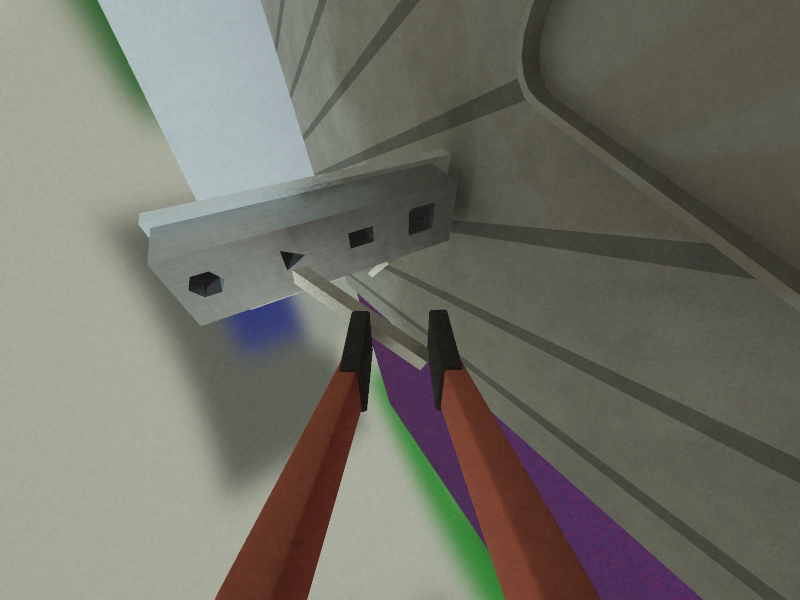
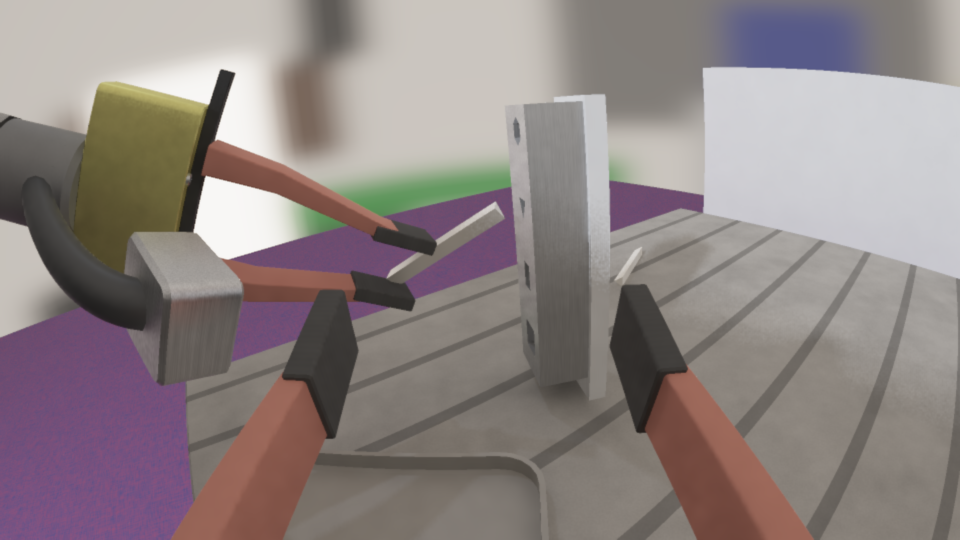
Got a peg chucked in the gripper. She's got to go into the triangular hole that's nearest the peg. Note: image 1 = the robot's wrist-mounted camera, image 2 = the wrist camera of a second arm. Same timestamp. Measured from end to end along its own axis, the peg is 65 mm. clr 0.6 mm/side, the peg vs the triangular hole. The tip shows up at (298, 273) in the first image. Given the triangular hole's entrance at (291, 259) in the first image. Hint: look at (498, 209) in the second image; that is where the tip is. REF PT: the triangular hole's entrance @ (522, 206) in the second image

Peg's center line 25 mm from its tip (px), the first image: (345, 305)
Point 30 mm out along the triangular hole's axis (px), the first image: (310, 302)
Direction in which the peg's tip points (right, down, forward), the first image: [-0.83, -0.55, 0.13]
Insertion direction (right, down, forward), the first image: [-0.48, -0.66, 0.58]
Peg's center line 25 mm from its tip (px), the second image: (454, 237)
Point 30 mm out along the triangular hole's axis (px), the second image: (458, 214)
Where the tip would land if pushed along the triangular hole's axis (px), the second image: (522, 206)
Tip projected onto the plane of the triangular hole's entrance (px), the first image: (291, 258)
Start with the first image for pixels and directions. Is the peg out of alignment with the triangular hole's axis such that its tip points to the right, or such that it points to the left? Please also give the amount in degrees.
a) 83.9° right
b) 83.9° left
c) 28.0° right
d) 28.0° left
d
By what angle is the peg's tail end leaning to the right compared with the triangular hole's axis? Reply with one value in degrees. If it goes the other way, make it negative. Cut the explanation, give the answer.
28.0
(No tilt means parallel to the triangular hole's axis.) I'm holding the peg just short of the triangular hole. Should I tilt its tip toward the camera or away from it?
Away from the camera.
